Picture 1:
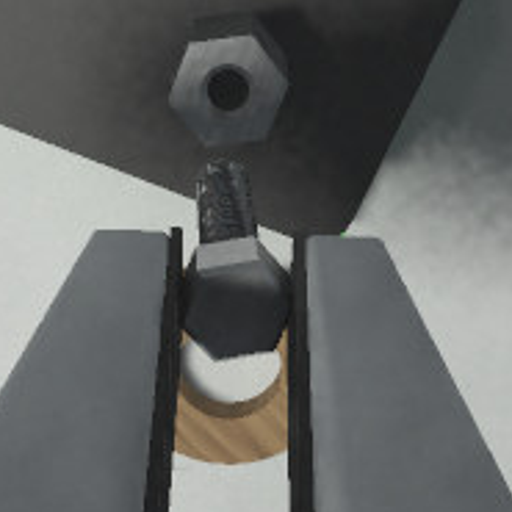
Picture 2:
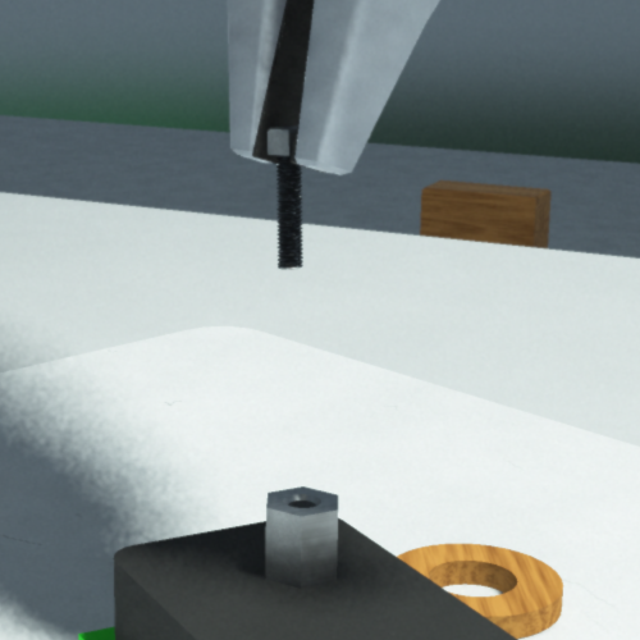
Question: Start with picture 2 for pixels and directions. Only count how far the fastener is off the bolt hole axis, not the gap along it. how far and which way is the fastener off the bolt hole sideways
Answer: 2.5 mm left
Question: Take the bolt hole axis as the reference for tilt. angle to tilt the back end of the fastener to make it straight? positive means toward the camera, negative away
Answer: +4°
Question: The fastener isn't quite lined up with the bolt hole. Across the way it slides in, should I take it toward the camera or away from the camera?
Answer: away
